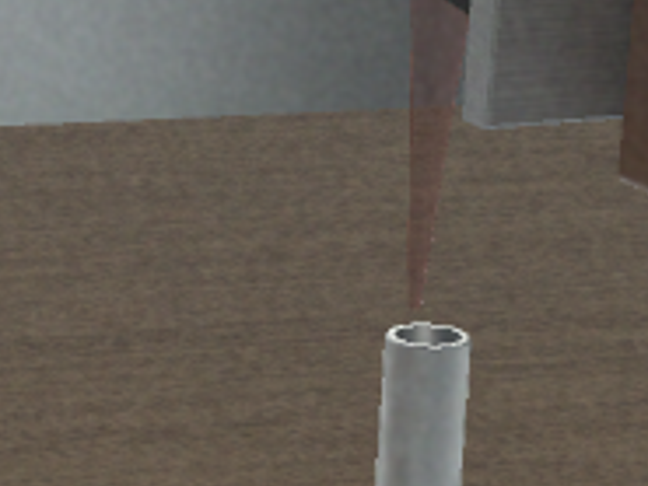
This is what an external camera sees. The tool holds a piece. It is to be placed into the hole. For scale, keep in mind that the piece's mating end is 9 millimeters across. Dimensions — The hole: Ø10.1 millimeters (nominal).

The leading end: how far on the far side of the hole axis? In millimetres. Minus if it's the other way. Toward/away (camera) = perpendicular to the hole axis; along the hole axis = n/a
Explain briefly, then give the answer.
Leading end at (414, 307), hole at (428, 335)
Gap along the axis ≈ 6.4 mm
Pushed straight in, it lands at (411, 349)
Its miss has a component of 15.4 px to the near side
Scale that way ≈ 1.95 px/mm
Offset = 15.4 / 1.95 = 7.9 mm
So: -7.9
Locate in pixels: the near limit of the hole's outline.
(427, 345)
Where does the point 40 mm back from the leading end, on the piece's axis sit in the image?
(438, 36)
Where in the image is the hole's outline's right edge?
(462, 337)
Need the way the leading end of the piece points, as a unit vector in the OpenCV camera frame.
[-0.04, 0.92, 0.38]
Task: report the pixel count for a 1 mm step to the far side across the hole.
1.9
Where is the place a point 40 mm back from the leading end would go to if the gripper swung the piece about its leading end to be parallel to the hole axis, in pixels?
(432, 35)
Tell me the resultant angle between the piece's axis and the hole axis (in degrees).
1°
